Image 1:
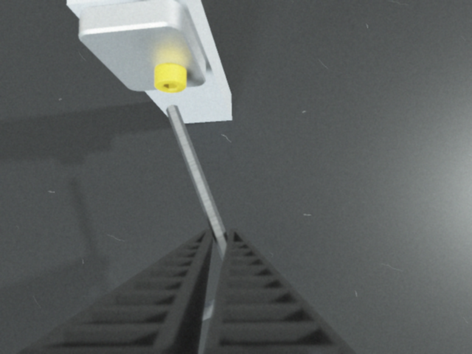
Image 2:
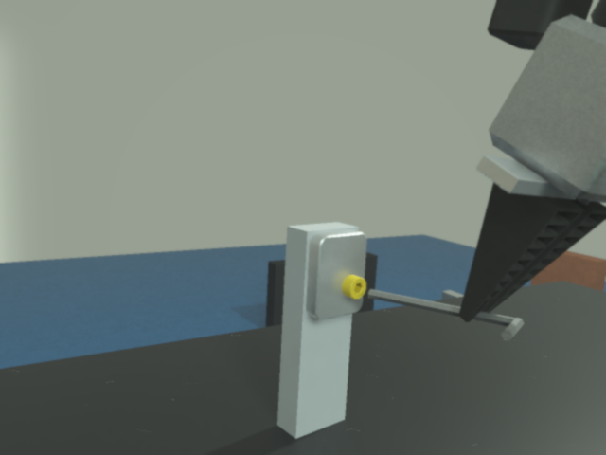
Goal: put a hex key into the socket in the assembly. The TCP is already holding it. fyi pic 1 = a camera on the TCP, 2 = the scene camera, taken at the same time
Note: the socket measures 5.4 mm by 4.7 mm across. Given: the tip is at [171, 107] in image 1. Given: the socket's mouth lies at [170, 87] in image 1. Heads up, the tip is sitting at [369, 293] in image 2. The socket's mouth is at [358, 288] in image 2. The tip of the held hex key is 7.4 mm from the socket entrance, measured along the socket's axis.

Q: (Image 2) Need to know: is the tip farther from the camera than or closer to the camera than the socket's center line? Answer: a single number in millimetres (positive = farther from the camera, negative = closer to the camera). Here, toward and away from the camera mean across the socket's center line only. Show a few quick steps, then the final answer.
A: Image 2: tip at [369, 293], socket at [358, 288]
Image 1: tip at [171, 107], socket at [170, 87]
Let g be the gap along the axis, d the offset away from image 2's camera, and s the offset downward in image 2
s ≈ 0.5 mm
In image 2 it looks 5.7 mm out along the axis: 0.74 g + 0.67 d = 5.7
In image 1 it looks 0.4 mm across the axis (right is positive): 1.0 d - 0.07 s = 0.4
Solving: g = 7.3 mm, d = 0.4 mm
Final answer: 0.4
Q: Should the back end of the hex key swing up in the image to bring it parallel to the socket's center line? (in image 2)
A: No
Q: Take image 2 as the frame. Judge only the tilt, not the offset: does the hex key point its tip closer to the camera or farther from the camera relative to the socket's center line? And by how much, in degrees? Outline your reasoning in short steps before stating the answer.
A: If it were straight, the hex key would be seen about 49° from end-on
It's seen about 68° from end-on
Its back end leans 68 - 49 = 19° farther from the camera, so its tip points closer to the camera
Final answer: 19° closer
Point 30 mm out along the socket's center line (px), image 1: [170, 169]
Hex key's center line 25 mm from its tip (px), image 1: [195, 171]
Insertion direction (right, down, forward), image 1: [-0.03, -0.98, 0.18]
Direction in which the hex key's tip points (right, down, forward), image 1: [-0.37, -0.91, 0.21]
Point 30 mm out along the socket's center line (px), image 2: [405, 305]
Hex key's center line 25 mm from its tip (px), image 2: [419, 303]
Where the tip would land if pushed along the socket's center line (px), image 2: [358, 289]
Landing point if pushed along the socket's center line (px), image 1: [171, 87]
